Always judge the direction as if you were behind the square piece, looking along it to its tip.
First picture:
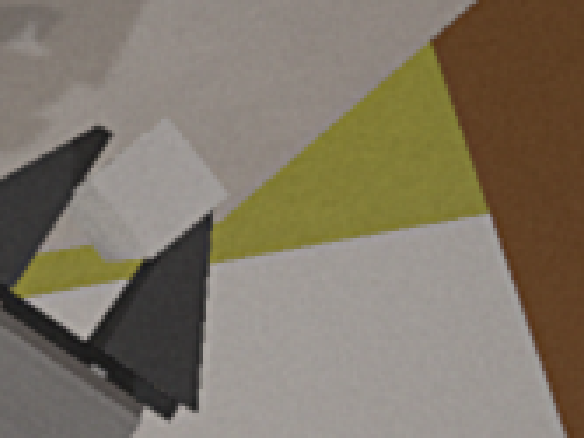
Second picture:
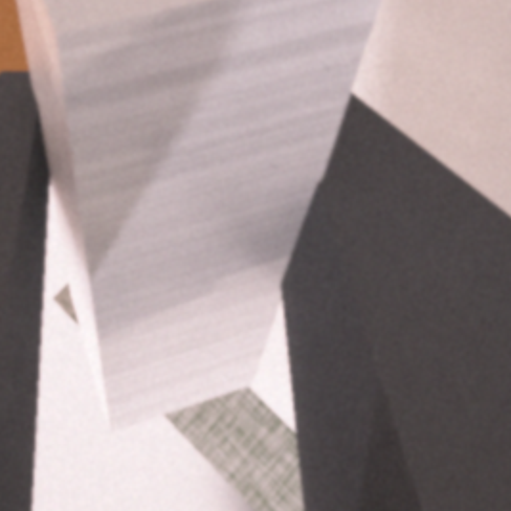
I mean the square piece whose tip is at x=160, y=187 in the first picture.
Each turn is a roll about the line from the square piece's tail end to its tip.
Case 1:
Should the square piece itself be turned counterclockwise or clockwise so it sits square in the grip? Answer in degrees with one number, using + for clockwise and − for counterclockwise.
17
